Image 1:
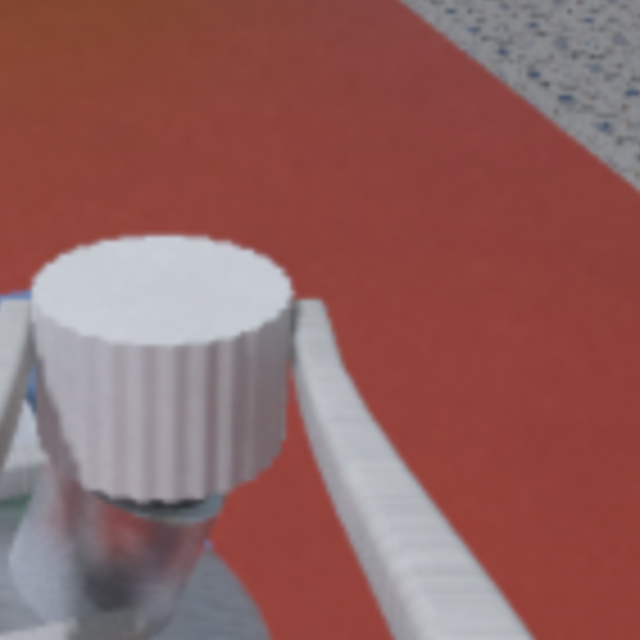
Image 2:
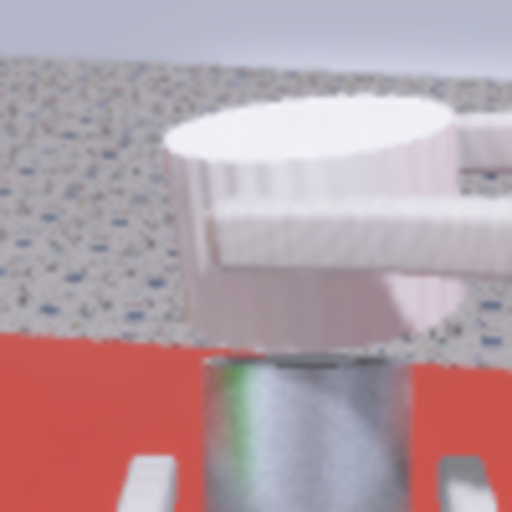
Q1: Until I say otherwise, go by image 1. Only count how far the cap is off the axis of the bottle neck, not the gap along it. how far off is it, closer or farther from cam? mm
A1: closer, 1.9 mm
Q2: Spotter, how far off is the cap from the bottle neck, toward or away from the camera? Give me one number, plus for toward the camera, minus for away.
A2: +1.9 mm
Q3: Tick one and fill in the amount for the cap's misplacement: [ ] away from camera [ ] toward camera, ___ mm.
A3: Toward camera, 1.9 mm
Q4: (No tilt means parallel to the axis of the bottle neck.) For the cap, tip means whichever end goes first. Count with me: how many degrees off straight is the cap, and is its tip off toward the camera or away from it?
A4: 6 degrees, away from the camera.
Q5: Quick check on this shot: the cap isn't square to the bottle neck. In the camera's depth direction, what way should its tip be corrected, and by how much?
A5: Toward the camera, 6°
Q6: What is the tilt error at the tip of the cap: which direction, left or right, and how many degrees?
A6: Right, 20°
